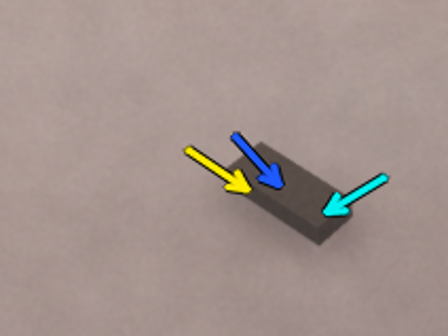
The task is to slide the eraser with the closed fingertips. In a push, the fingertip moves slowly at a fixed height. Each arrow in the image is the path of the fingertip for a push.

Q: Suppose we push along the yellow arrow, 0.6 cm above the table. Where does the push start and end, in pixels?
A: From [188, 150] to [246, 189]

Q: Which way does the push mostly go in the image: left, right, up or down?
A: right

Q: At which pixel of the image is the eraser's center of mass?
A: [289, 192]

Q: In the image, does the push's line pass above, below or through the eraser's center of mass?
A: Below it

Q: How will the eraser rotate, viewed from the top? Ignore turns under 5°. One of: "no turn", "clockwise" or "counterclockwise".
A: counterclockwise
